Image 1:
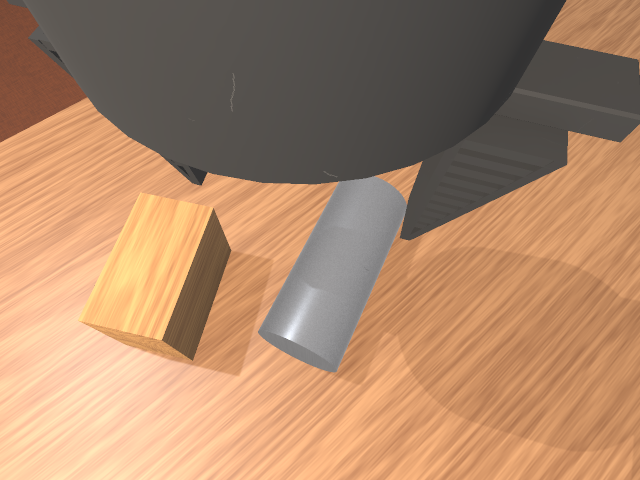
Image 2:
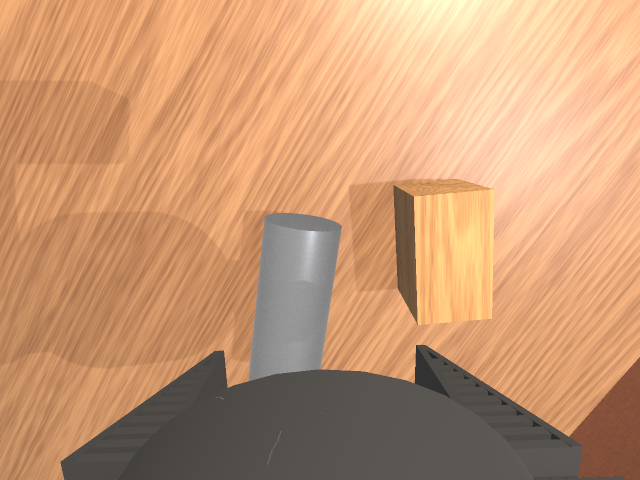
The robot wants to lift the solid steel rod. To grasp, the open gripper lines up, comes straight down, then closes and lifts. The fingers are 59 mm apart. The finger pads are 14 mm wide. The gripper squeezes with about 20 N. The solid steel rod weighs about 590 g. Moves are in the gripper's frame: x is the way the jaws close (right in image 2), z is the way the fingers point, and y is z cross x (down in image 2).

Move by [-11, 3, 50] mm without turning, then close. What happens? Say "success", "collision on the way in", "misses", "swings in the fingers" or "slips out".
slips out
